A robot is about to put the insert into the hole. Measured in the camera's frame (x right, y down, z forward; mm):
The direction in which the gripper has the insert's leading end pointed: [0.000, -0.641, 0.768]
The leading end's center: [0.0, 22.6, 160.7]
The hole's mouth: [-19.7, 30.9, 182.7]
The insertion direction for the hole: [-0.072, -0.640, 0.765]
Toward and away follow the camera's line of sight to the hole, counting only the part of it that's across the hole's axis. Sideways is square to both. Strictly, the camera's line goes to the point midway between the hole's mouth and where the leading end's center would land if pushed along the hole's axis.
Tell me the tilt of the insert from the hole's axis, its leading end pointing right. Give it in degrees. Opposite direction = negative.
4
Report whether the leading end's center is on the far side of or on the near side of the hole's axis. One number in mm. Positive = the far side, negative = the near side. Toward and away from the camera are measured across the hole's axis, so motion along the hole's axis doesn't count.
-21
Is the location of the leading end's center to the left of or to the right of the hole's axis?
Right
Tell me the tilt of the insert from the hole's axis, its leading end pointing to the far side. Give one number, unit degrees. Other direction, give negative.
0
